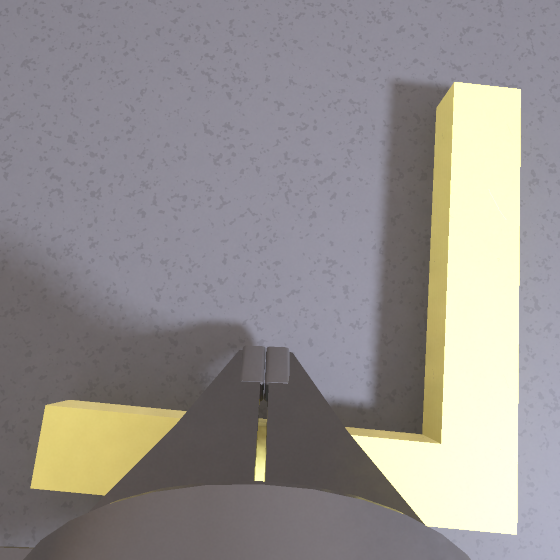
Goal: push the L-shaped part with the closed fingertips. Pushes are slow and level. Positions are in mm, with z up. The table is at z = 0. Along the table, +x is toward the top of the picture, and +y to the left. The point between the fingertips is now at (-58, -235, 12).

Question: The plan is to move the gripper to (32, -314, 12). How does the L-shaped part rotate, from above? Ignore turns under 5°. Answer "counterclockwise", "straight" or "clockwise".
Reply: clockwise

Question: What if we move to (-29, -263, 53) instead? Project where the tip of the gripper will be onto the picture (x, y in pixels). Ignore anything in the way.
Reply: (380, 234)

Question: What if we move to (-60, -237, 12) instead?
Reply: (272, 363)
